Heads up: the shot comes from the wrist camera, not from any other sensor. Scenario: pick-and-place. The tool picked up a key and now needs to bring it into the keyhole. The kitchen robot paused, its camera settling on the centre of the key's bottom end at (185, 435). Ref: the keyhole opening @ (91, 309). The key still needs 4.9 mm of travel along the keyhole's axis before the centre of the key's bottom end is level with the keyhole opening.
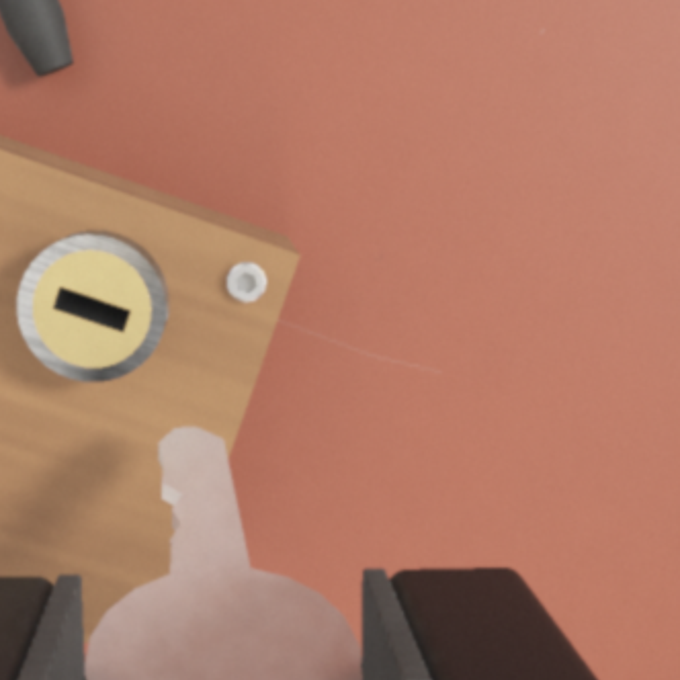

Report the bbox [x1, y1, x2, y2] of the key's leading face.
[174, 426, 196, 444]
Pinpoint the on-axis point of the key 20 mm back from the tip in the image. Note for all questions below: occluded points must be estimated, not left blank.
(202, 538)
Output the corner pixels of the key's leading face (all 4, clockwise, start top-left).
(174, 427), (196, 426), (196, 442), (175, 444)
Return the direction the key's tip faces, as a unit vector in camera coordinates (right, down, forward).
[-0.15, -0.55, 0.82]
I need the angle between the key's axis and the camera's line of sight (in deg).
35
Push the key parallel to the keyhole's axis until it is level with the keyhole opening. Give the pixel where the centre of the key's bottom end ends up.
(186, 426)
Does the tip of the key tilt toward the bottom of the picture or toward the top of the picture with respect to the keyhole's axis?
up
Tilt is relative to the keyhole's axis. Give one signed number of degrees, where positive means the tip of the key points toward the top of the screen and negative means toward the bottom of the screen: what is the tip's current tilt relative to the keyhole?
20
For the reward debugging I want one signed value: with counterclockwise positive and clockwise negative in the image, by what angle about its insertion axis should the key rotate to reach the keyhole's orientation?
-20°
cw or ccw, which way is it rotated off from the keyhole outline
ccw
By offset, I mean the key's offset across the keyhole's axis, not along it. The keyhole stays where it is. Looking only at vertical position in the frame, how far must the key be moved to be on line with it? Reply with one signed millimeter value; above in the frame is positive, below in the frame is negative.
+15.0 mm
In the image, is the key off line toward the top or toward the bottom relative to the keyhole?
Toward the bottom
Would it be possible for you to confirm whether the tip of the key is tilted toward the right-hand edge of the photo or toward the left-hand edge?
It is tilted toward the left-hand edge.
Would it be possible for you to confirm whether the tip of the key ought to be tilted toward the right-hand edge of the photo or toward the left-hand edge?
It ought to be tilted toward the right-hand edge.
